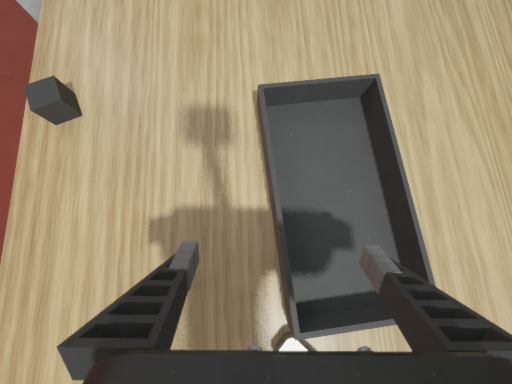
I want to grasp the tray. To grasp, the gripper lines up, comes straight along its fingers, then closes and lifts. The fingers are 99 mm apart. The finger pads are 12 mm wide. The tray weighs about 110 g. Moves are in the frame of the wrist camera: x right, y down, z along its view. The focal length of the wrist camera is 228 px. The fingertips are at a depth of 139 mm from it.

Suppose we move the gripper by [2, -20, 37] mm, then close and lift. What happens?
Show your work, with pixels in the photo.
Open fingertips: [213, 212] and [340, 215]
Their height above the table: 23 mm
Way in: clear.
The fingers overlap it by 13 mm from their tips.
Width at the pads: 5 mm
Once gripped, the pads press on it head-on.
Weight: about 110 g
Center of mass: [332, 195]
The pads can hold that.
Answer: It's held firmly, and lifts cleanly.
